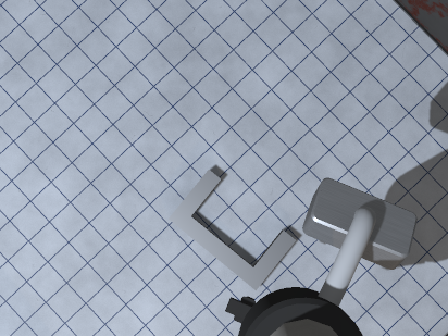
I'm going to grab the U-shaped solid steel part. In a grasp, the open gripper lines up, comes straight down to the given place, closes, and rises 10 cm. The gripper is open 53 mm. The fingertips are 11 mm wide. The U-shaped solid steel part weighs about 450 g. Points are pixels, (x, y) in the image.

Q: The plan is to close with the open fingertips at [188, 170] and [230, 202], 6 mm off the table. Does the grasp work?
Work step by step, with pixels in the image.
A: Way in: clear.
The fingers overlap it by 11 mm from their tips.
Width at the pads: 15 mm
Once gripped, the pads press on it head-on.
Weight: about 450 g
Center of mass: [226, 236], 56 mm horizontally from the middle of where it's gripped
The pads can hold that.
Answer: Yes.
